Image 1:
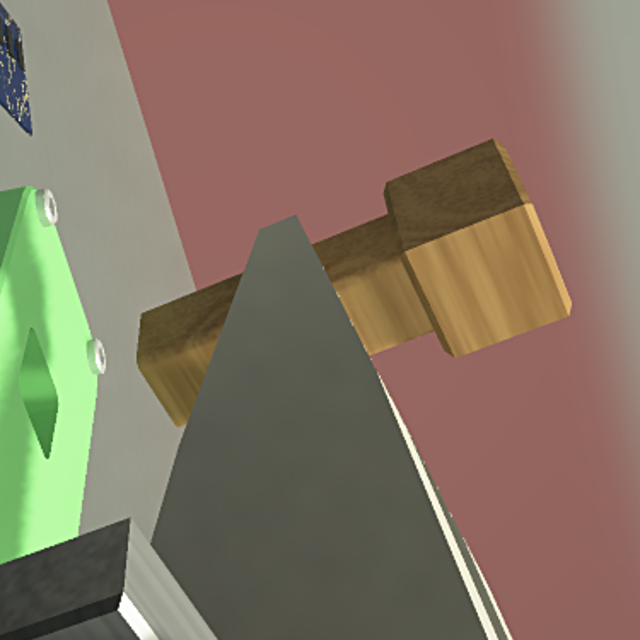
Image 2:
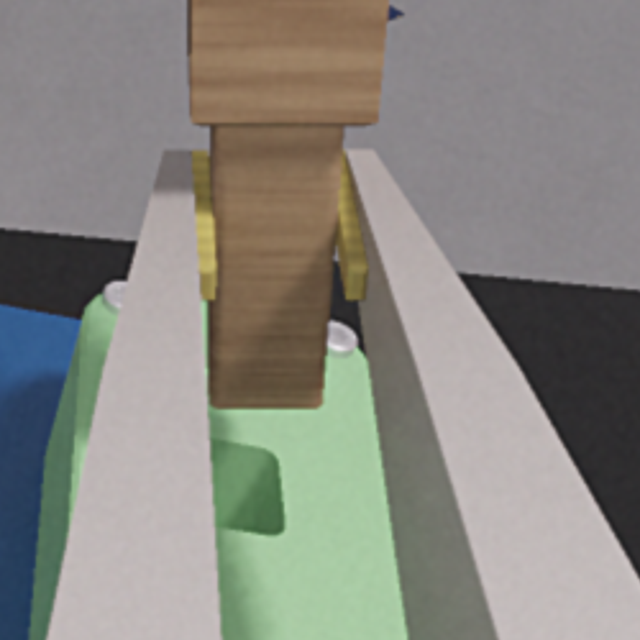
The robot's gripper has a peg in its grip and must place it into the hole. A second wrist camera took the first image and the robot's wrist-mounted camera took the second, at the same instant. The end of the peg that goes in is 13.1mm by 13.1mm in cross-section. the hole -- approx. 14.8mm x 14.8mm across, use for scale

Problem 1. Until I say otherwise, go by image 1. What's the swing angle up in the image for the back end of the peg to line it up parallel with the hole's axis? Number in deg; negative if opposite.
-10

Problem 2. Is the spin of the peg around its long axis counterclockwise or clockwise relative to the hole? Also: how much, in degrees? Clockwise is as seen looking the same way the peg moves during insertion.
0°

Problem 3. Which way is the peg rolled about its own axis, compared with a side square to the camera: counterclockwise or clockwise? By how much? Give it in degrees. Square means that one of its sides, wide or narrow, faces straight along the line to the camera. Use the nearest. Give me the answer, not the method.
34° counterclockwise

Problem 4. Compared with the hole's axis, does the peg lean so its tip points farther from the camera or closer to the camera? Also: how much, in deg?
9° farther

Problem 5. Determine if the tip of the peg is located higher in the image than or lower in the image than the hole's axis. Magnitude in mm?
0.2 mm higher
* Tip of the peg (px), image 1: (160, 369)
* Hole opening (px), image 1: (39, 392)
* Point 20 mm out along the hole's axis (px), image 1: (175, 368)
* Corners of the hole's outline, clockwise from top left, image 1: (31, 321), (59, 399), (48, 466), (16, 384)
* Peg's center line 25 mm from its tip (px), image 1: (321, 306)
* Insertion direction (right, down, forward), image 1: [-0.98, 0.19, 0.09]
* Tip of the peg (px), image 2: (262, 371)
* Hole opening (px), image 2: (224, 482)
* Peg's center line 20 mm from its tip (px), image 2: (269, 230)
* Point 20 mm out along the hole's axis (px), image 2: (268, 358)
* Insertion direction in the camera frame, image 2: [-0.23, 0.85, 0.47]
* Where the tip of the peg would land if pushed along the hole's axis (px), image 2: (223, 480)
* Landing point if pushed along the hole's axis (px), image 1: (39, 391)
